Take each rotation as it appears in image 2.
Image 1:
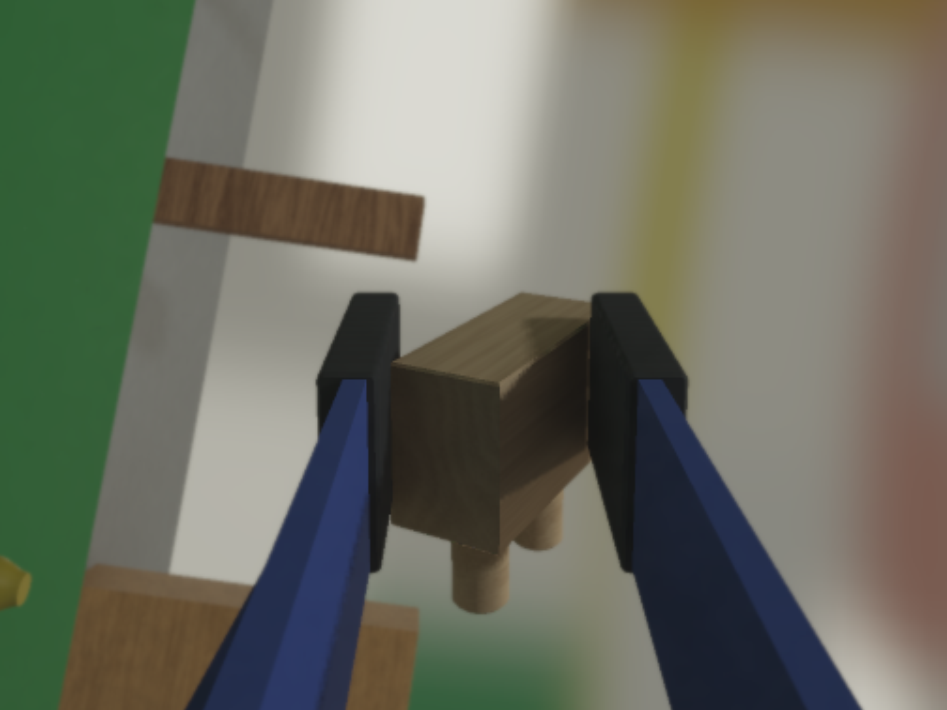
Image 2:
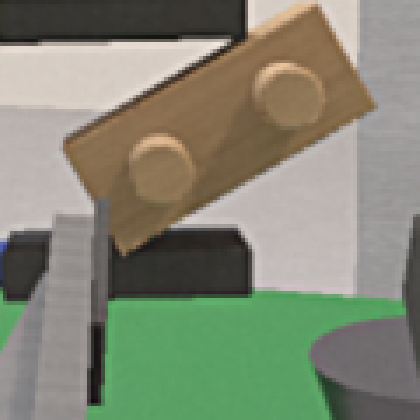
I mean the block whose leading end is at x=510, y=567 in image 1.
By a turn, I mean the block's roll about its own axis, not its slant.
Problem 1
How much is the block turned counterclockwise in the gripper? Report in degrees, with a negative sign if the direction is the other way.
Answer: +29
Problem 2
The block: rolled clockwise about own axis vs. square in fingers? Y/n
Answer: no
